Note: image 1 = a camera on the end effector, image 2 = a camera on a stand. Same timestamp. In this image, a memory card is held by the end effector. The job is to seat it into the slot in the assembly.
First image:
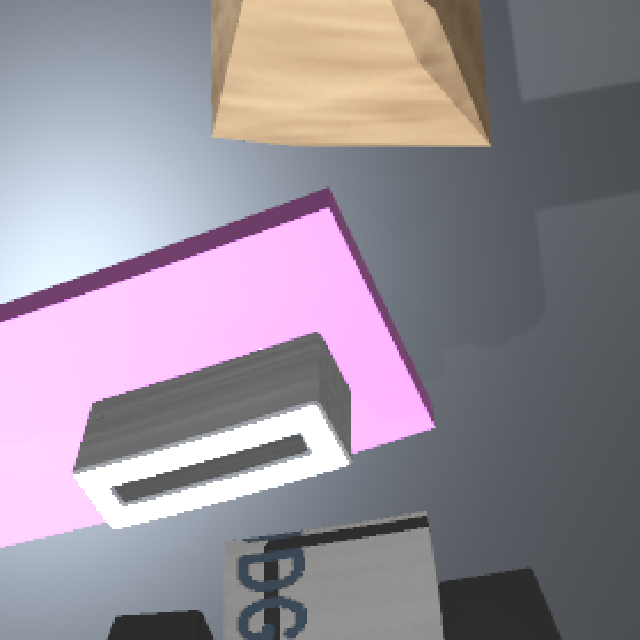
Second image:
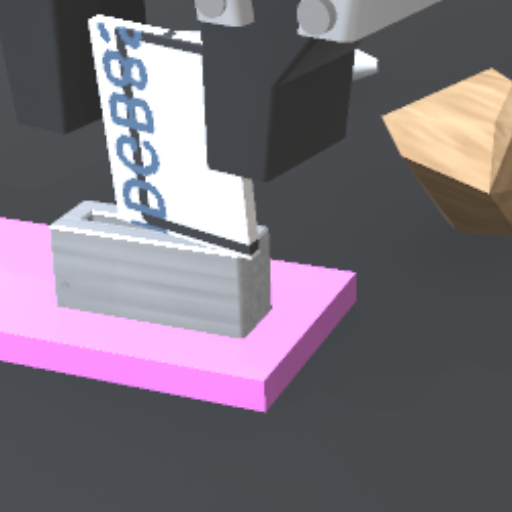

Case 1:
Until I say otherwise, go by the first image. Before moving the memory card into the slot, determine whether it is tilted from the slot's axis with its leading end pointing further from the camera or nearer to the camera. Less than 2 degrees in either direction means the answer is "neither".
nearer
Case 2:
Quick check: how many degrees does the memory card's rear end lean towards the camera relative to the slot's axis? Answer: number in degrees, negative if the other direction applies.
-7
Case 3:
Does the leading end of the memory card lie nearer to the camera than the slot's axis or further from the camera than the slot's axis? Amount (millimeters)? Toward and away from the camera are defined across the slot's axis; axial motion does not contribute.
further, 4.2 mm
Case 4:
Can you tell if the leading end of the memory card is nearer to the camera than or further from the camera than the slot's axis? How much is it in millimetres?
further, 4.2 mm
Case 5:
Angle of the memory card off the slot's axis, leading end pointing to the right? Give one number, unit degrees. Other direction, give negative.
-4
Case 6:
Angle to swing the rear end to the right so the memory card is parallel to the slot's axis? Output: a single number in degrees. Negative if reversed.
-4
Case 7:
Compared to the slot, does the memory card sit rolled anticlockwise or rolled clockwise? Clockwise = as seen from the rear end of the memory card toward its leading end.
clockwise
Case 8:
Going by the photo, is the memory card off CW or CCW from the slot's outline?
It's off 12° CW.
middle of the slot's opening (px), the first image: (208, 472)
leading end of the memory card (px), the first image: (326, 531)
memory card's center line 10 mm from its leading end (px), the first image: (330, 601)
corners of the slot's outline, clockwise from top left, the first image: (112, 488), (299, 435), (309, 452), (123, 504)
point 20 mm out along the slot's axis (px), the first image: (190, 599)
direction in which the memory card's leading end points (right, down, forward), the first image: [-0.06, -0.49, 0.87]
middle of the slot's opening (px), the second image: (158, 225)
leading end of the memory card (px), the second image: (187, 236)
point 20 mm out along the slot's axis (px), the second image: (149, 102)
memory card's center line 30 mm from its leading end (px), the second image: (162, 45)
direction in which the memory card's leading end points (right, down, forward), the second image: [0.06, 0.90, 0.42]
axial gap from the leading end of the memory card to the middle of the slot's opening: 4.3 mm
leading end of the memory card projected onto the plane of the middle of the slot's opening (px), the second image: (189, 264)
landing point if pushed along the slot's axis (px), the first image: (326, 506)
